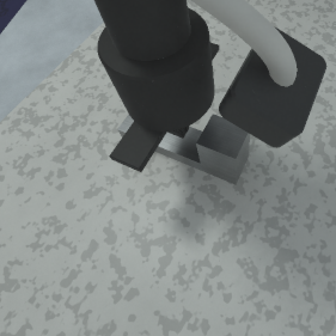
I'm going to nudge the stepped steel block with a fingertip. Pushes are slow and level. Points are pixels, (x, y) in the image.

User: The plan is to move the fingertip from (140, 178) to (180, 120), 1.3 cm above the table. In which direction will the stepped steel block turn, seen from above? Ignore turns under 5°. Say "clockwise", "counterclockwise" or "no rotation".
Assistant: clockwise
